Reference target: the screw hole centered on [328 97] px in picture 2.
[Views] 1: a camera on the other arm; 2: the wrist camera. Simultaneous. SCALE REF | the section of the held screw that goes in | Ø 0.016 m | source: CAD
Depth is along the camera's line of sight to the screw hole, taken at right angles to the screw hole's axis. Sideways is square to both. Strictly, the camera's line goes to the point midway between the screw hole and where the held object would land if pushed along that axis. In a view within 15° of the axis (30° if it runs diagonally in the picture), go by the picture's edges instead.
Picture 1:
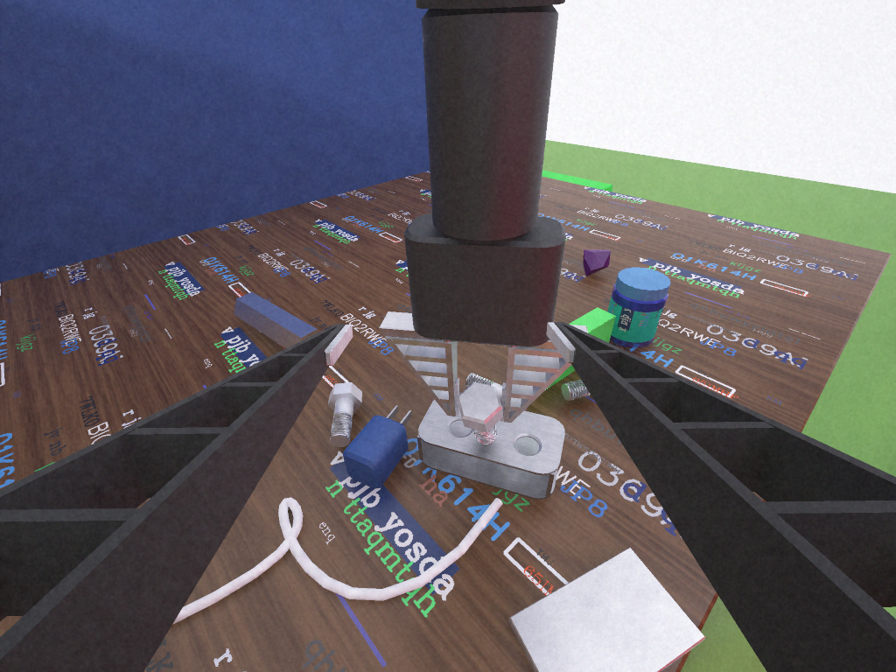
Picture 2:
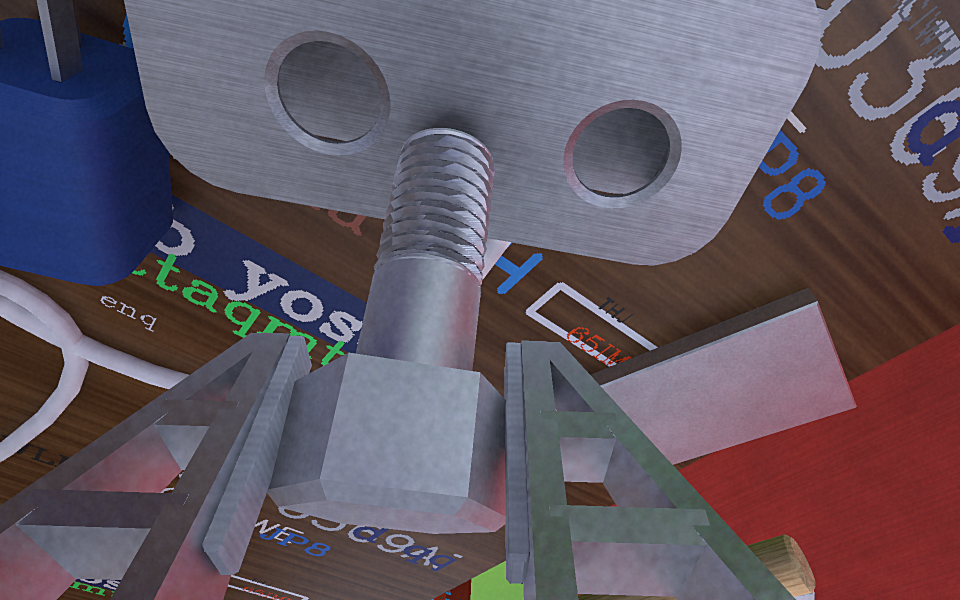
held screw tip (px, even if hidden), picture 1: [485, 434]
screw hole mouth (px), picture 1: [460, 426]
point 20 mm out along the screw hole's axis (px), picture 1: [460, 407]
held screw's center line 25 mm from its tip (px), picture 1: [482, 420]
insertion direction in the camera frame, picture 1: [0.03, 0.80, 0.60]
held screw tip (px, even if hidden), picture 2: [447, 161]
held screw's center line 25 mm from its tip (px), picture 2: [426, 292]
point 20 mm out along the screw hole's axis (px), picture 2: [291, 152]
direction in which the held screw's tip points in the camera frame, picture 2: [0.09, -0.87, 0.48]
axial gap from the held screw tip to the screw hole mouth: 4.8 mm
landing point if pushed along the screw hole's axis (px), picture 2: [449, 148]
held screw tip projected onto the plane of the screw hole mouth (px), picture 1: [485, 438]
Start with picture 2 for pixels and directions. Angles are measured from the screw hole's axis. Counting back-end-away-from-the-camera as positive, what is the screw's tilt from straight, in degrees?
20 degrees
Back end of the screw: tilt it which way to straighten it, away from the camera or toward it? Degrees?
Toward the camera, 20°
